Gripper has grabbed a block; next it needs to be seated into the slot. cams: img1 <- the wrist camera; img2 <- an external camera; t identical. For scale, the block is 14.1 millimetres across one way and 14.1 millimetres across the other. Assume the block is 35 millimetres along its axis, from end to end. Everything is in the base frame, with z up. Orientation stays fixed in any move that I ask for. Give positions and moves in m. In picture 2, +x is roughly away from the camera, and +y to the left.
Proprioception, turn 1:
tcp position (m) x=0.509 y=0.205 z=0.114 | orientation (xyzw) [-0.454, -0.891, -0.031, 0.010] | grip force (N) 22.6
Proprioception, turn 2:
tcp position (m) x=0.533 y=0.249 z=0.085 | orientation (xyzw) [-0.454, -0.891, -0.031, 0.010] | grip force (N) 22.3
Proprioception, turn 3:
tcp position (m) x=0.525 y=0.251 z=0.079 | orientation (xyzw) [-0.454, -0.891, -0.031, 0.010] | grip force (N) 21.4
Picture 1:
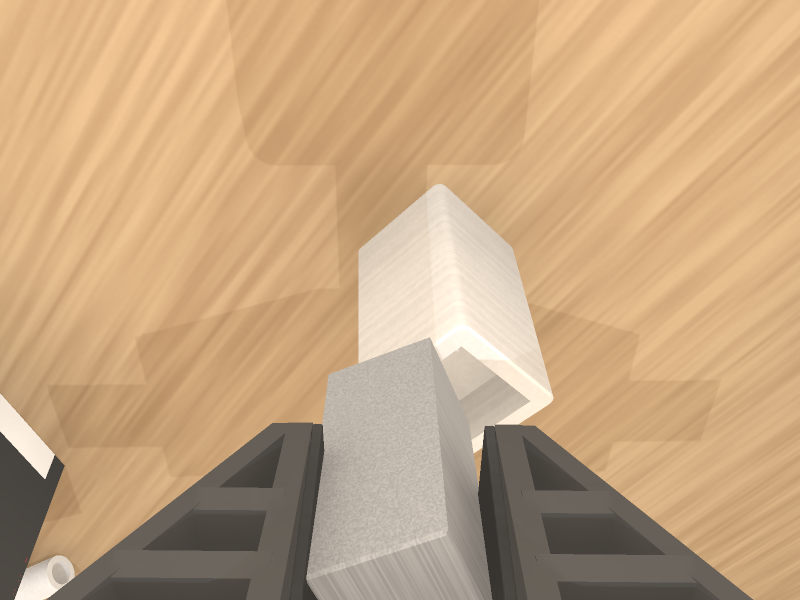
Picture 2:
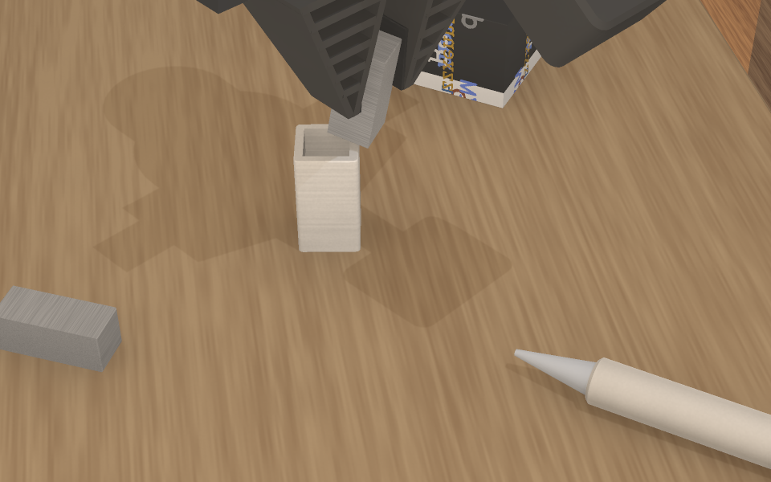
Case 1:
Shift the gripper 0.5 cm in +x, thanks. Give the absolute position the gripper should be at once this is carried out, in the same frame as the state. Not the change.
x=0.530 y=0.251 z=0.079

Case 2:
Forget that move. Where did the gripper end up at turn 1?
x=0.509 y=0.205 z=0.114
